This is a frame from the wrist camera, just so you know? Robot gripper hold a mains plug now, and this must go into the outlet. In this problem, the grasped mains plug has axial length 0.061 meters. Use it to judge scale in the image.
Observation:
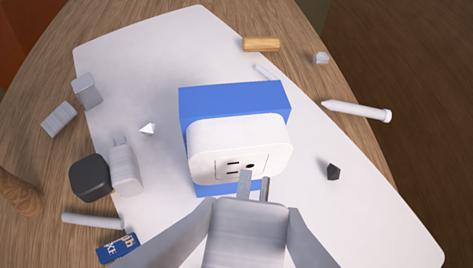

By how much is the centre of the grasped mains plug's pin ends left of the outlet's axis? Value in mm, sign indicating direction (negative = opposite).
-7.3
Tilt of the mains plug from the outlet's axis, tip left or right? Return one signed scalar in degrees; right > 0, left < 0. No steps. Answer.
18
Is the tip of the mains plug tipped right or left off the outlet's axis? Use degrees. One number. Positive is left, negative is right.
-18
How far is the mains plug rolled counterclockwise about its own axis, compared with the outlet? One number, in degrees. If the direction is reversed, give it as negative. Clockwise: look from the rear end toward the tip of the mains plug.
4
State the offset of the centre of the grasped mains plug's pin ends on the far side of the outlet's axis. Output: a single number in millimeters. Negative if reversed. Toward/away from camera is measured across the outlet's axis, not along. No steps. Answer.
-13.4
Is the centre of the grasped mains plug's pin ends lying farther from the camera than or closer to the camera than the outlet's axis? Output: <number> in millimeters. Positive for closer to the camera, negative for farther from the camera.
13.4
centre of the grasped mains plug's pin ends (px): (255, 176)
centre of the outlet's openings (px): (240, 167)
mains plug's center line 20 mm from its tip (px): (250, 210)
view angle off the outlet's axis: 64°
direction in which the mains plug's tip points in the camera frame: [0.15, -0.82, 0.56]
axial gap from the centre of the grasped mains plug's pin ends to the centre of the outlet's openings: 13.9 mm
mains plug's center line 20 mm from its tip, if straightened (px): (263, 210)
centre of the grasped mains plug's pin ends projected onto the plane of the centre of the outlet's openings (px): (250, 154)
